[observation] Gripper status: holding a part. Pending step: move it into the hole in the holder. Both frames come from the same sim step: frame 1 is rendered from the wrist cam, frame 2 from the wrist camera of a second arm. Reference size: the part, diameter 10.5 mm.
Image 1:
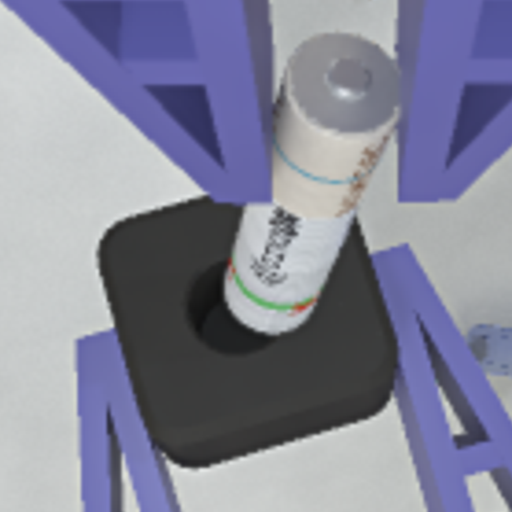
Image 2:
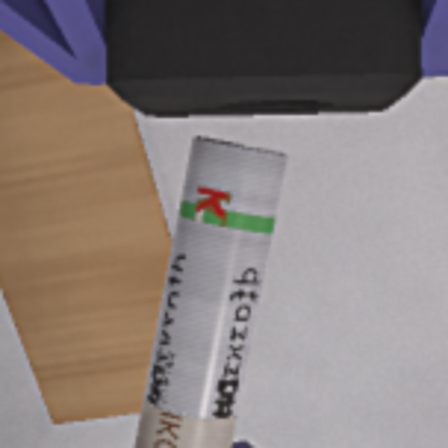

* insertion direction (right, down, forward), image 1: [-0.01, 0.23, 0.97]

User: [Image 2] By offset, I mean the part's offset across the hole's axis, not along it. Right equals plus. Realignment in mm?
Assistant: 4 mm
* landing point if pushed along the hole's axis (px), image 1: (271, 302)
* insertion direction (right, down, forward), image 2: [-0.02, -1.00, -0.04]
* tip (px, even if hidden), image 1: (269, 291)
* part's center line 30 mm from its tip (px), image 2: (189, 414)
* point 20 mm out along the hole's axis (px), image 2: (280, 289)
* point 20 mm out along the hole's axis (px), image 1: (223, 244)

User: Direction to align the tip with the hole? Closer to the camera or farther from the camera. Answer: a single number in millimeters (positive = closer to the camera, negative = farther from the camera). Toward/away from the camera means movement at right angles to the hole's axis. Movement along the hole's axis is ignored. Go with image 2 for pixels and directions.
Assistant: -1
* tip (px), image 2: (241, 144)
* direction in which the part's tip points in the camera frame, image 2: [0.19, -0.98, -0.07]
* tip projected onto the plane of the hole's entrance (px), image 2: (240, 105)
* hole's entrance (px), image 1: (237, 303)

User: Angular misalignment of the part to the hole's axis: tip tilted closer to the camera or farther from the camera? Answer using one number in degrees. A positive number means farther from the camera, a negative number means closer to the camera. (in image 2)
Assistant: -2
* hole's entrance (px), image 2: (275, 105)

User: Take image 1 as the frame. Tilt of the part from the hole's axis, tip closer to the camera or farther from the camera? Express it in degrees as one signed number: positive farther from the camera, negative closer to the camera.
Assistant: -3

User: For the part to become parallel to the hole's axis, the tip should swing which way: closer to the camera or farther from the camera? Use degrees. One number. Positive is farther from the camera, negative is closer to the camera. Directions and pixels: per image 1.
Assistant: 3
